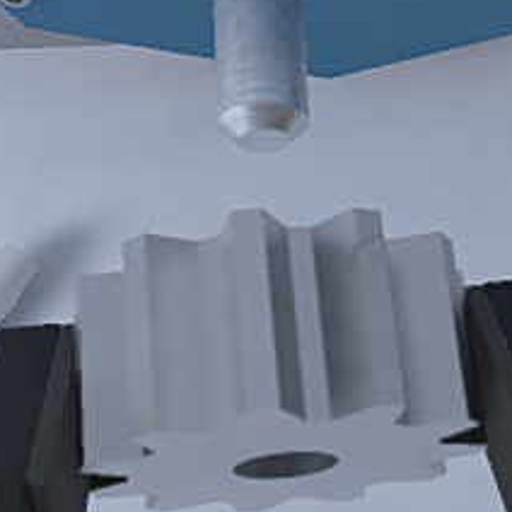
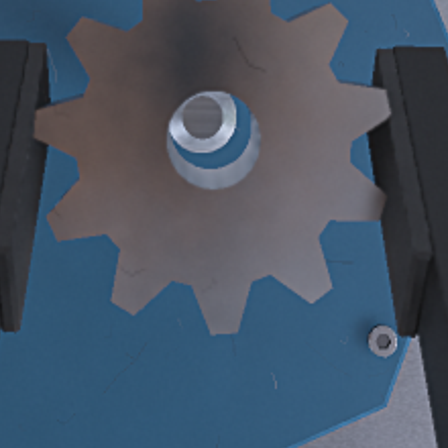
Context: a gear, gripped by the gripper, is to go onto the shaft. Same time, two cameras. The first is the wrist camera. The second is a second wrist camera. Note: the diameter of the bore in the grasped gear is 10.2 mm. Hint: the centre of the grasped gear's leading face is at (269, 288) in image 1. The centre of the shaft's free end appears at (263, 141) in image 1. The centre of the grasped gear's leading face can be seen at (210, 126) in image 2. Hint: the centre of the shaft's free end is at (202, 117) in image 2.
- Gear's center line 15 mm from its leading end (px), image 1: (282, 433)
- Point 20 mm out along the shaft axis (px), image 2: (212, 127)
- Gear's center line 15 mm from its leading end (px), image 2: (213, 137)
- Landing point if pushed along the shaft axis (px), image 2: (202, 117)
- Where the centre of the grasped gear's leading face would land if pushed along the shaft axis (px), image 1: (263, 141)

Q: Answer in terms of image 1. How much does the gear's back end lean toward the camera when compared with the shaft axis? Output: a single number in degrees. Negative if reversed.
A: 1

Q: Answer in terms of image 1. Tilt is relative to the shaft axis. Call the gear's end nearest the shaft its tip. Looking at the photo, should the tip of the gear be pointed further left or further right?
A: It should be pointed further right.

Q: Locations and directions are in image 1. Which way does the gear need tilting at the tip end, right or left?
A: Right

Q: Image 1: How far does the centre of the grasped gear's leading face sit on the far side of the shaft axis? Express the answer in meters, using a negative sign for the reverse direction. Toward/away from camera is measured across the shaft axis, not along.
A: 0.000
